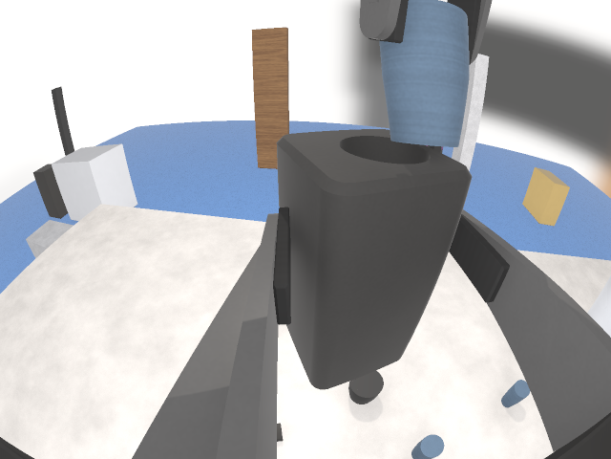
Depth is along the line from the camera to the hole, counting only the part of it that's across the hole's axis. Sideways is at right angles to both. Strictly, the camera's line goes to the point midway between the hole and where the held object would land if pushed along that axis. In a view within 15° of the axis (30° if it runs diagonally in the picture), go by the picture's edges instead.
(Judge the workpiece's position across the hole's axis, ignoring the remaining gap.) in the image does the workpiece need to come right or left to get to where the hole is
left
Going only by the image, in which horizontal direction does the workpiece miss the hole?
Rightward
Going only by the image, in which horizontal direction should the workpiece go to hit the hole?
Leftward
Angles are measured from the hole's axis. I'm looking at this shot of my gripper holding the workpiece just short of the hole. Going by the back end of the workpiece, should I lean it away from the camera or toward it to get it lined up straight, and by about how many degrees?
Toward the camera, 10°
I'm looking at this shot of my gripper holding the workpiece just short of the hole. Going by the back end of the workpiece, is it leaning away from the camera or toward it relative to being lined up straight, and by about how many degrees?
Away from the camera, 10°
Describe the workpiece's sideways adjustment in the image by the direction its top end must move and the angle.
Right, 6°
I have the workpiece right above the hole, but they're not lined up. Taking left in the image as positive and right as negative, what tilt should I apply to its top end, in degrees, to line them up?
-6°
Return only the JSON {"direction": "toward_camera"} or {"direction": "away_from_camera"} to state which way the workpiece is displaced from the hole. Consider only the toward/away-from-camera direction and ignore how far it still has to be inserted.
{"direction": "away_from_camera"}
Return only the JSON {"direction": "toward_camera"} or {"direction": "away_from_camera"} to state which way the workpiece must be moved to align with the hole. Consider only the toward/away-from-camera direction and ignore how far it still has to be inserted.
{"direction": "toward_camera"}
